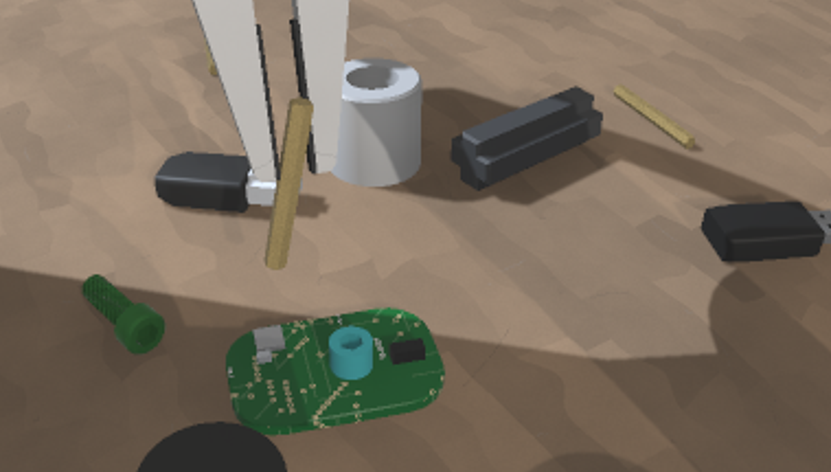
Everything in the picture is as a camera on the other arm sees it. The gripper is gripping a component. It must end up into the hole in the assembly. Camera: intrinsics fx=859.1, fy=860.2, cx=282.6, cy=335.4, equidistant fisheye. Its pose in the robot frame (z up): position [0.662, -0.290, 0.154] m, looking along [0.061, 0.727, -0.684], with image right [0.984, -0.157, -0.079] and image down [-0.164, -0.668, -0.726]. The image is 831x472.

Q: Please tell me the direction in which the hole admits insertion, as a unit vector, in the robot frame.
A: [0.00, 0.00, -1.00]
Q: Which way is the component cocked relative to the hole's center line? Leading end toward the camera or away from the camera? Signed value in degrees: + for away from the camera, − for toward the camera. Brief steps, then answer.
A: If it were straight, the component would be seen about 52° from end-on
It's seen about 56° from end-on
Its top leans 56 - 52 = 4° away from the camera, so its leading end points toward the camera
Answer: -4
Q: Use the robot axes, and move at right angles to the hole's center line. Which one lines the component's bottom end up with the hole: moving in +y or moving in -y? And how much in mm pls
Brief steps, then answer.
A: Move right ≈ 16.9 mm, along [0.99, -0.13, 0.00]
Move away from the camera ≈ -15.7 mm, along [0.13, 0.99, 0.00]
y: 16.9 × -0.13 + -15.7 × 0.99 = -17.7 mm
Answer: -y, 17.7 mm
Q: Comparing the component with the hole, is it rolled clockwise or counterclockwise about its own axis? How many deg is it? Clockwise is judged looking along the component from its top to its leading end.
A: Unclear from this view: somewhere between 7° clockwise and 25° counterclockwise. I'd look again from closer, or from another side.
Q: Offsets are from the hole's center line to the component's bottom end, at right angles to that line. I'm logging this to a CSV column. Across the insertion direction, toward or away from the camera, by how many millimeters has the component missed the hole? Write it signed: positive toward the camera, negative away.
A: -15.7
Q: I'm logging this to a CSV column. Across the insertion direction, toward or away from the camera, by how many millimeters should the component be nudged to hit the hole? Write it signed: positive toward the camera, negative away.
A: 15.7
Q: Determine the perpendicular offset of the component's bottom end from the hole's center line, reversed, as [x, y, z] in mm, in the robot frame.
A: [14.6, -17.8, 0.0]
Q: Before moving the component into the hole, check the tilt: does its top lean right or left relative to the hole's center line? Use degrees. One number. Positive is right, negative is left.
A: 13
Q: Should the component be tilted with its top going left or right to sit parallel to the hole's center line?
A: left
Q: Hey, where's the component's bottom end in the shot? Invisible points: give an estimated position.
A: [274, 264]
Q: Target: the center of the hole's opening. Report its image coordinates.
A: [350, 341]
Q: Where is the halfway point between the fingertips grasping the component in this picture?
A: [295, 175]
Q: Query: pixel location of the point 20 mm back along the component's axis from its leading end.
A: [286, 193]
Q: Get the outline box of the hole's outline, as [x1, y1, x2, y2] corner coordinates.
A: [338, 333, 362, 349]
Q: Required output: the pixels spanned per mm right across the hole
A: 4.2
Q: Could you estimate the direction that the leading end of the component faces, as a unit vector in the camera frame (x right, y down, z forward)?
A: [-0.14, 0.77, 0.62]
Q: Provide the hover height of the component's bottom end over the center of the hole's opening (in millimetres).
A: 12.4 mm
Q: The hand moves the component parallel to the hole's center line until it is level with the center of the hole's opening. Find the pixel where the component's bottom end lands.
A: [279, 303]
